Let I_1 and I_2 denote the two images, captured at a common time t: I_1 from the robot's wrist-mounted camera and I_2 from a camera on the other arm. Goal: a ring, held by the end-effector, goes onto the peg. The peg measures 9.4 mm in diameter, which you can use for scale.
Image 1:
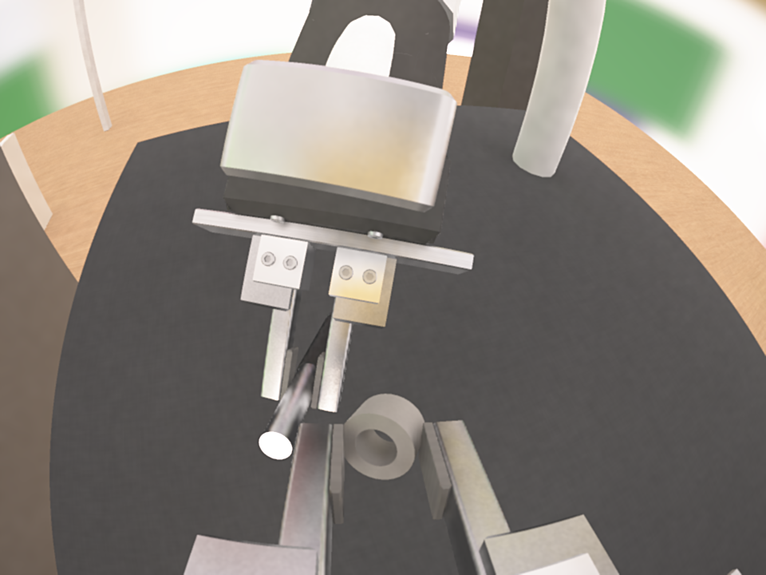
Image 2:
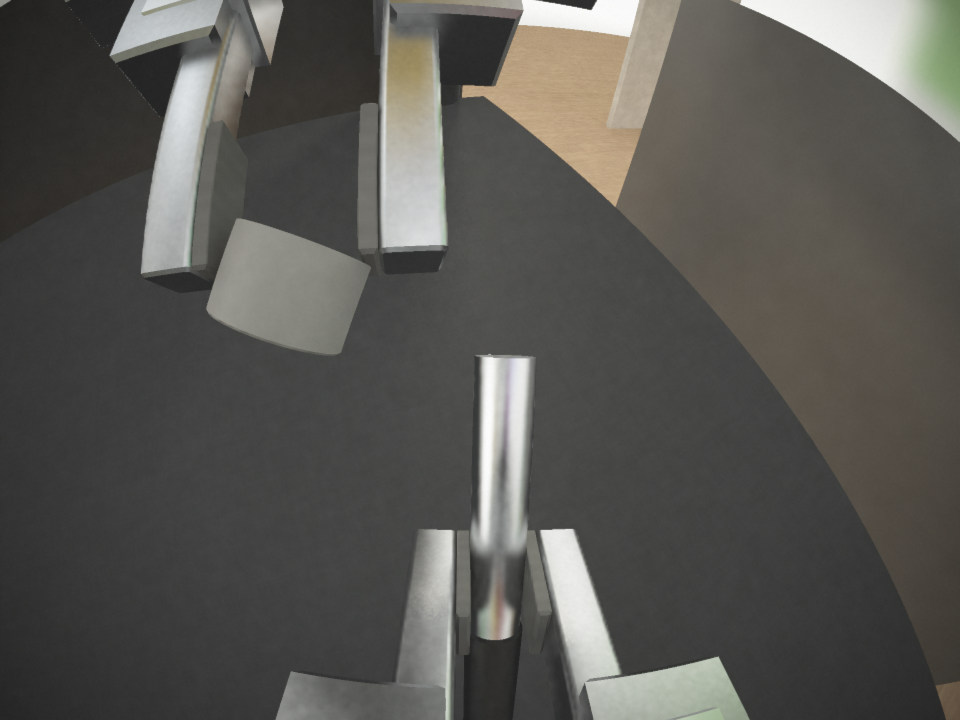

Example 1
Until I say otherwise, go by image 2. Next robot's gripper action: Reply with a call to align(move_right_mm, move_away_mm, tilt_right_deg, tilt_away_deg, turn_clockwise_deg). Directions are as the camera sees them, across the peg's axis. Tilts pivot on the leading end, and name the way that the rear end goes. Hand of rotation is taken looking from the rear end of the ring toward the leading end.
align(31.4, 11.9, -19, 4, 0)

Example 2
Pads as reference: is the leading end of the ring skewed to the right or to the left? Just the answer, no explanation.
Left
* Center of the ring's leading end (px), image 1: [390, 425]
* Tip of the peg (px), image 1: [275, 446]
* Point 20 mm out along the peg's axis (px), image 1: [253, 494]
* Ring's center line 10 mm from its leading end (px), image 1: [377, 445]
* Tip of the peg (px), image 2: [505, 356]
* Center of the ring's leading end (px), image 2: [273, 330]
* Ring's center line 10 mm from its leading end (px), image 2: [300, 251]
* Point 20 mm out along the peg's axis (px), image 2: [509, 226]
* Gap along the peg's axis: 0.33 cm
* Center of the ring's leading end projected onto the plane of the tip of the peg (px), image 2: [273, 357]
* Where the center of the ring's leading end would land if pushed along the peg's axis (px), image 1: [390, 418]
